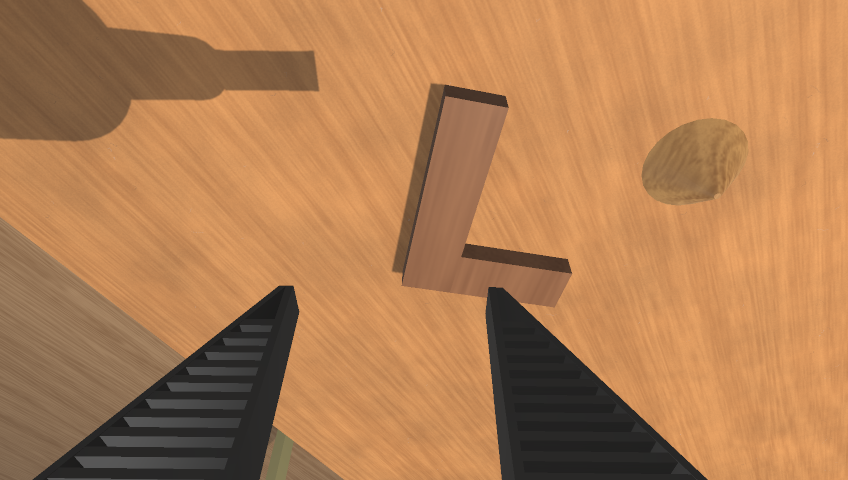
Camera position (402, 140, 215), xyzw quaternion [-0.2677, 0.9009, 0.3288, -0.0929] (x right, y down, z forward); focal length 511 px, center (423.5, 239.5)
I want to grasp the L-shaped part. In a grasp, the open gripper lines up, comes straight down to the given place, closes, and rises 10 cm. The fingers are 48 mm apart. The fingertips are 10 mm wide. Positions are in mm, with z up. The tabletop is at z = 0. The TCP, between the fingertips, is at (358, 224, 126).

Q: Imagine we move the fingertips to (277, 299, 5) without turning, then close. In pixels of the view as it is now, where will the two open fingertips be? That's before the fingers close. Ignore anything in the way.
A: (417, 273) and (502, 274)

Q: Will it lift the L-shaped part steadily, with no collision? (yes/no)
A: no

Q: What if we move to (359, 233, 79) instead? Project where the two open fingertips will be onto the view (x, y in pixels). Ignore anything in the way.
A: (311, 211) and (456, 213)

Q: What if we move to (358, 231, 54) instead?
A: (328, 166) and (458, 167)

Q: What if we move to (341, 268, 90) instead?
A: (309, 314) and (441, 315)

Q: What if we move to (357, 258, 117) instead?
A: (259, 344) and (419, 345)

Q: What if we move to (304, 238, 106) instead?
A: (441, 342) and (585, 343)

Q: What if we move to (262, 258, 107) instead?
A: (503, 411) and (629, 412)

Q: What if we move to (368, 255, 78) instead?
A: (261, 241) and (398, 242)
